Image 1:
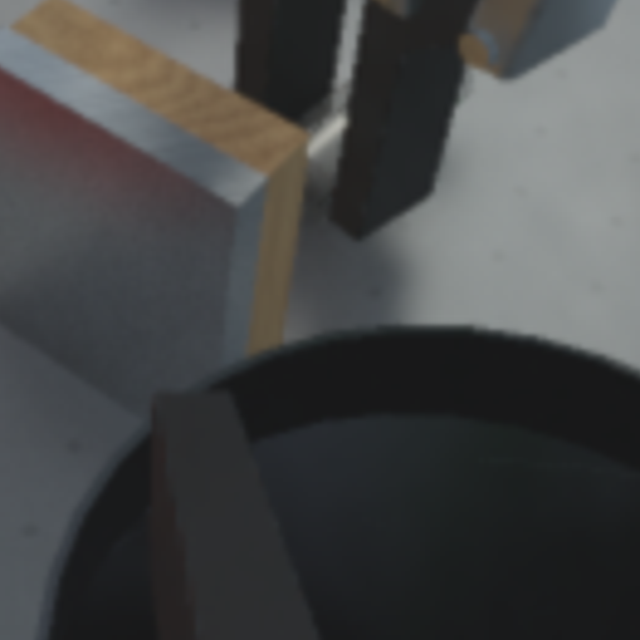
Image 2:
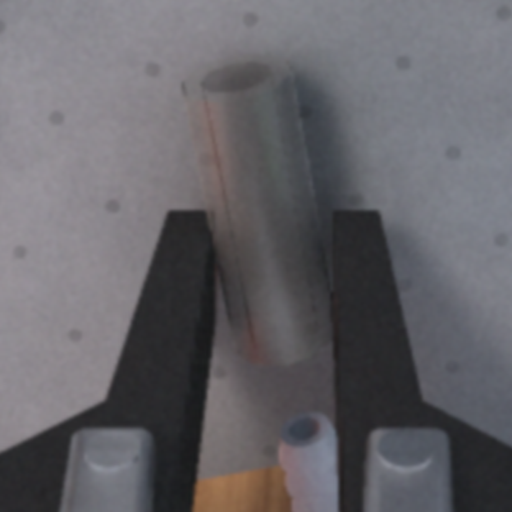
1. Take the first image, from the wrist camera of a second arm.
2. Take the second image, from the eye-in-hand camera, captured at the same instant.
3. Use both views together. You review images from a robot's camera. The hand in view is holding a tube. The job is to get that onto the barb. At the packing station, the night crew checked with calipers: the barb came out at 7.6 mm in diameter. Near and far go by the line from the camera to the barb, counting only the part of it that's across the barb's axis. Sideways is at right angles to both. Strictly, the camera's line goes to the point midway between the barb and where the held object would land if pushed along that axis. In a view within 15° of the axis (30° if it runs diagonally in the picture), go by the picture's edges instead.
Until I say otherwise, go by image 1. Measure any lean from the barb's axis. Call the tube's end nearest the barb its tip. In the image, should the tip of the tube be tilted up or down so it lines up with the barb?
down

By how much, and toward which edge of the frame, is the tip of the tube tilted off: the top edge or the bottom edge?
2.6° toward the top edge

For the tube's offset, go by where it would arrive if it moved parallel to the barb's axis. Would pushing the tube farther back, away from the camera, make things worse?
Yes

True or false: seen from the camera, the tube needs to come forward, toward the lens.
True

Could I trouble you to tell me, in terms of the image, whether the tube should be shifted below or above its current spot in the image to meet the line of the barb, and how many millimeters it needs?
Above, 1.7 mm
